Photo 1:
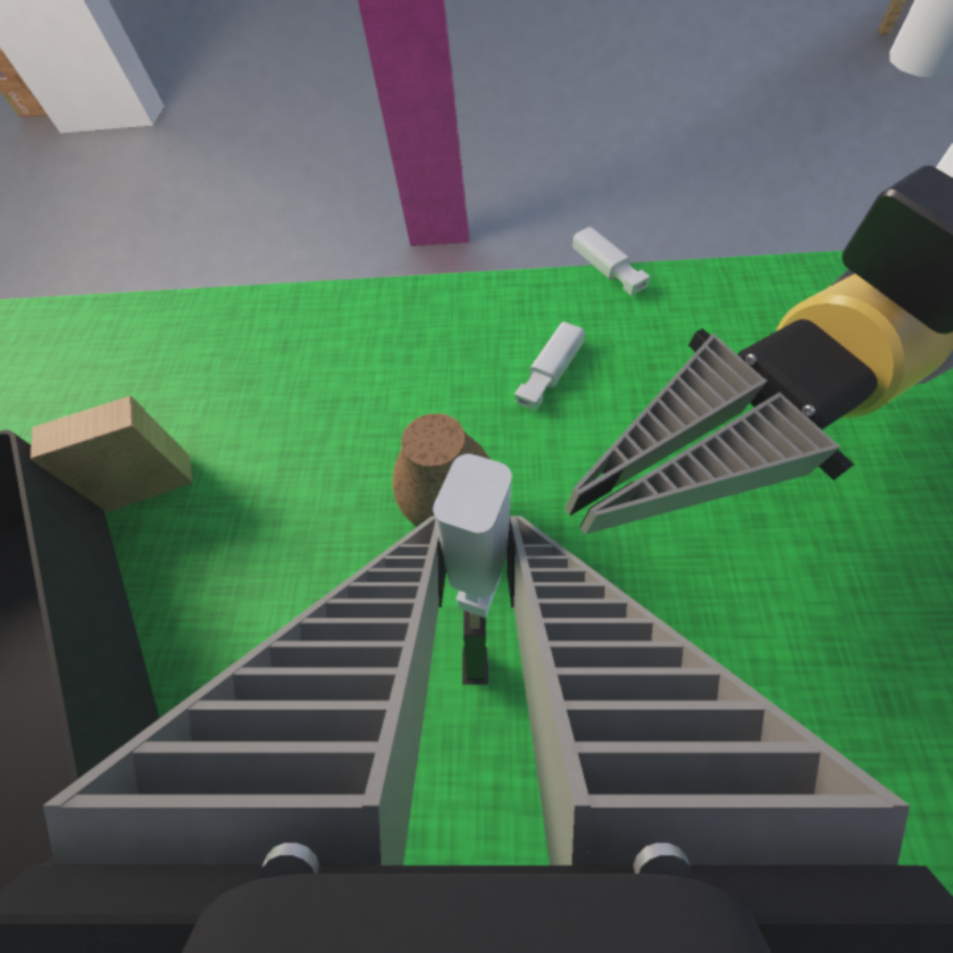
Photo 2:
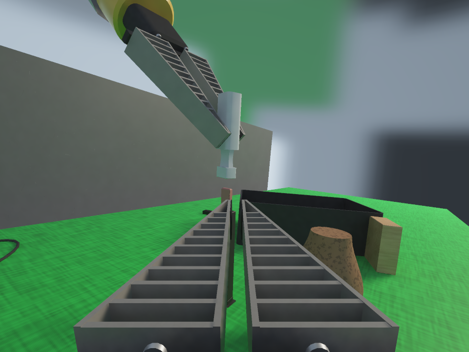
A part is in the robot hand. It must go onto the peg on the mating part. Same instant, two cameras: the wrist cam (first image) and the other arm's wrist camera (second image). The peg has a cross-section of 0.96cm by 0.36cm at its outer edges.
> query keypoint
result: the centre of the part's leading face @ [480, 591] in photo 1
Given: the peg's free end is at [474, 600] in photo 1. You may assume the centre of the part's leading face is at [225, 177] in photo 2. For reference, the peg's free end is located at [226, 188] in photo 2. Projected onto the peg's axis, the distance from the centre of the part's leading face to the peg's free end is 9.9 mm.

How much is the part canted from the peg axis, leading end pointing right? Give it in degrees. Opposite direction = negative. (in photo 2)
-1

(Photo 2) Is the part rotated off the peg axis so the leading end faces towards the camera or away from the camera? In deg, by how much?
1° towards

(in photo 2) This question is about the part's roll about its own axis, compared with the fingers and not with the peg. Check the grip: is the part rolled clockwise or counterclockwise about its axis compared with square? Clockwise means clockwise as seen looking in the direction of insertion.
Clockwise

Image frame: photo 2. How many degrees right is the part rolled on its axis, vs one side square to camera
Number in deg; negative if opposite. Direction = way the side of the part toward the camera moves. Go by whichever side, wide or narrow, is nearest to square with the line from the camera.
34

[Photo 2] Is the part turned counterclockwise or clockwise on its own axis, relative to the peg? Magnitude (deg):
21° clockwise

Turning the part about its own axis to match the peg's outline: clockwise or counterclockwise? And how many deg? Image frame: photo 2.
21° counterclockwise

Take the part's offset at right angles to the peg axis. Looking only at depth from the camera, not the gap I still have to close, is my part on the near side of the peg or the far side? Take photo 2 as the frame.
It's on the near side.

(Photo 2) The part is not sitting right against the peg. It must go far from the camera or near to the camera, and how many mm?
Far from the camera, by 1.5 mm.

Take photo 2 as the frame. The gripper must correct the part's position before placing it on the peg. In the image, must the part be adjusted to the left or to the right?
To the right
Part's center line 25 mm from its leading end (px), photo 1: [478, 564]
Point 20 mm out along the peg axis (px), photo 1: [474, 581]
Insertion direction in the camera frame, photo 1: [0.00, 0.50, 0.86]
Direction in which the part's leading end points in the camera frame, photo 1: [0.03, 0.50, 0.86]
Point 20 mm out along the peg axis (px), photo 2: [227, 165]
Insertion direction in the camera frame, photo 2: [-0.03, 0.99, 0.17]
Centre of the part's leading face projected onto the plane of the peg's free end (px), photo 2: [225, 188]
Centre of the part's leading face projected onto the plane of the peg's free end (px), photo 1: [479, 600]

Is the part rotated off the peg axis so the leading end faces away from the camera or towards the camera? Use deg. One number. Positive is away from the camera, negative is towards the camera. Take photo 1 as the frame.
0

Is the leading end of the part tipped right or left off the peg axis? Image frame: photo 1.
Right

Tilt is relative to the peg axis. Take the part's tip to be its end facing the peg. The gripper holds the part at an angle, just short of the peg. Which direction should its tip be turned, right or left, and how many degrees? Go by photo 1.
Left, 2 degrees
